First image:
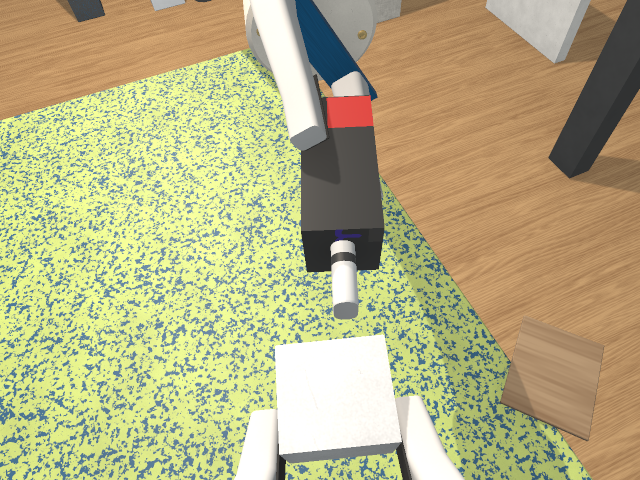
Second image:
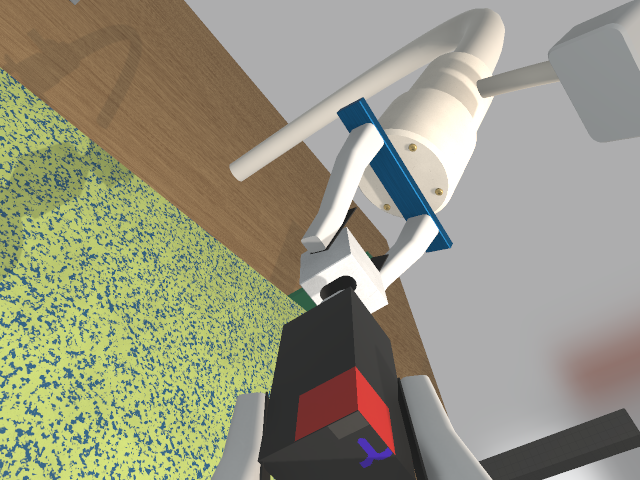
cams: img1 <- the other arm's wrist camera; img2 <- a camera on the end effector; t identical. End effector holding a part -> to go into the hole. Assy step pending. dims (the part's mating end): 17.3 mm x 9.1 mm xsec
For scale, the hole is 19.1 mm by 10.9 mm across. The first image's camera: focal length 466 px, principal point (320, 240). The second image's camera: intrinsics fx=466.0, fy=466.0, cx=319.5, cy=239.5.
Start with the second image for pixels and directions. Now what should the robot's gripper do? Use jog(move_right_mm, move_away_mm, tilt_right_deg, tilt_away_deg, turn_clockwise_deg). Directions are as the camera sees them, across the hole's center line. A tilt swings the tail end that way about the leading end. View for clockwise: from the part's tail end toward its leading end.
jog(1.2, 2.5, 2, 3, 0)

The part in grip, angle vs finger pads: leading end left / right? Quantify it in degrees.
Right, 4°

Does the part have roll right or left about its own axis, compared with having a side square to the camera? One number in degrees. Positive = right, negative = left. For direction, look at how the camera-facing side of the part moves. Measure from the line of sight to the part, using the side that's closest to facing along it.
-33

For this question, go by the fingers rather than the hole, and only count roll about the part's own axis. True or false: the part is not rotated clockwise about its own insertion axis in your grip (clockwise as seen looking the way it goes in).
True

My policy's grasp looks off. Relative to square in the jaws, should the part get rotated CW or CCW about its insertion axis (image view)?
CW
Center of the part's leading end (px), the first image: (345, 311)
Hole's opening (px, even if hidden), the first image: (342, 352)
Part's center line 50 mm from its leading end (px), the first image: (339, 196)
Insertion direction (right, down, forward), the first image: [0.09, 0.86, -0.50]
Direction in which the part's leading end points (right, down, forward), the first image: [0.02, 0.86, -0.51]
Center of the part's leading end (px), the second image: (336, 302)
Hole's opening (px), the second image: (338, 289)
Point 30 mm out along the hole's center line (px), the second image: (341, 326)
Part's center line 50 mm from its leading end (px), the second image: (337, 374)
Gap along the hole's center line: 14.7 mm
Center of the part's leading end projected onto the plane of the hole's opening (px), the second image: (335, 285)
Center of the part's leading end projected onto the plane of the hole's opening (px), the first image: (350, 351)

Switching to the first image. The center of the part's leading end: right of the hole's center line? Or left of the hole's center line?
Right
